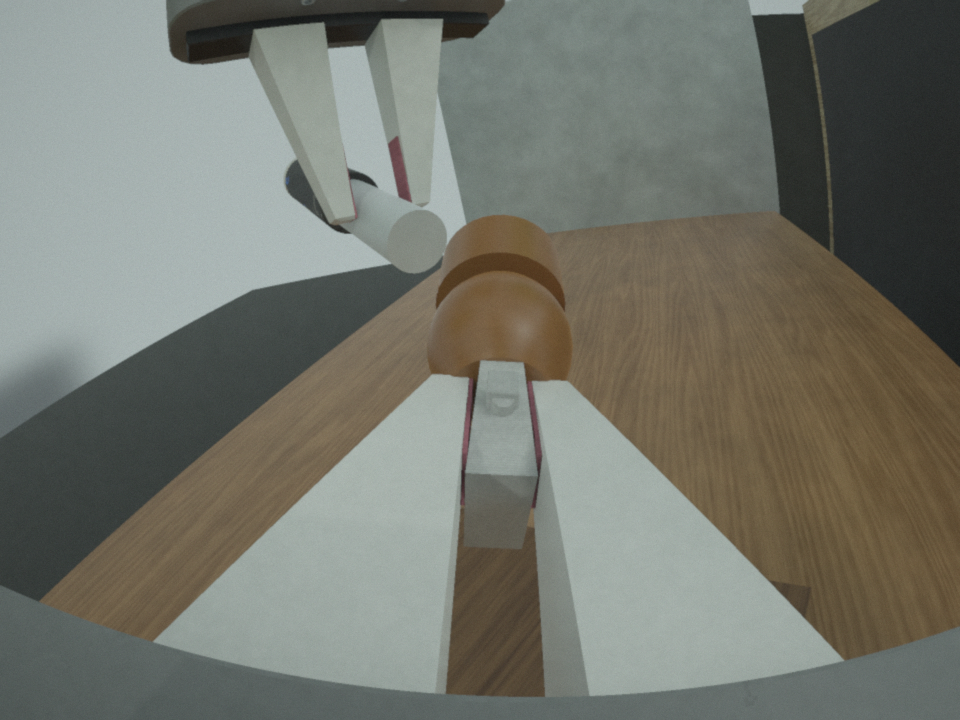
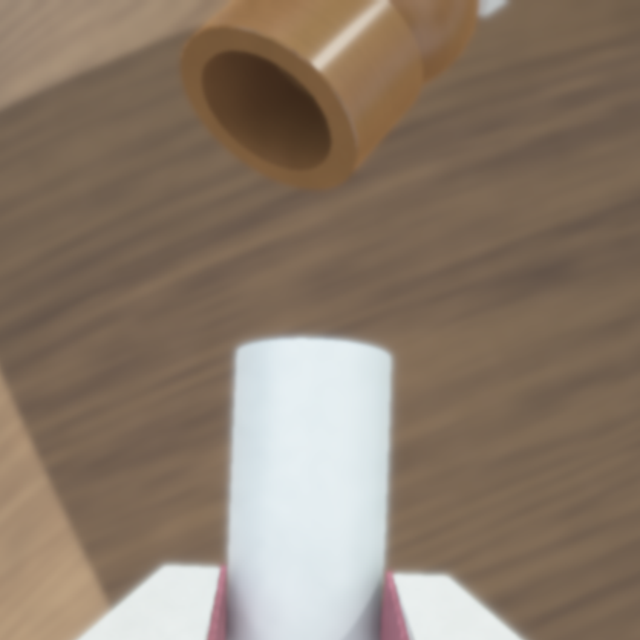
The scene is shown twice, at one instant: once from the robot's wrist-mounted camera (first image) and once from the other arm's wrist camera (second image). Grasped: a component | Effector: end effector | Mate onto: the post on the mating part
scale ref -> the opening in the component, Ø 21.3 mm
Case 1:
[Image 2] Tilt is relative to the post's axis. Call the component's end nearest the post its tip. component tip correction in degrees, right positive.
32

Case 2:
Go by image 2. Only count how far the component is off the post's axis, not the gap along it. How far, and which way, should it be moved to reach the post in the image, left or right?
7.7 mm right

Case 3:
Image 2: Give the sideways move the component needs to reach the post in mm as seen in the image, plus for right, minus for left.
+7.7 mm

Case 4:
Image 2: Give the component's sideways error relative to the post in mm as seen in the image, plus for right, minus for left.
-7.7 mm

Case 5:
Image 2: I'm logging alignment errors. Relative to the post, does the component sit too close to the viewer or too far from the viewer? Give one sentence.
It sits too close to the viewer.

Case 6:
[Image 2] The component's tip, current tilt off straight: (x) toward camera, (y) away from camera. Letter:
x

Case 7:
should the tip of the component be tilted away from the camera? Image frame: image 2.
yes

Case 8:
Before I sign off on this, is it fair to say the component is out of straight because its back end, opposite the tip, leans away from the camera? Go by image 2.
Yes
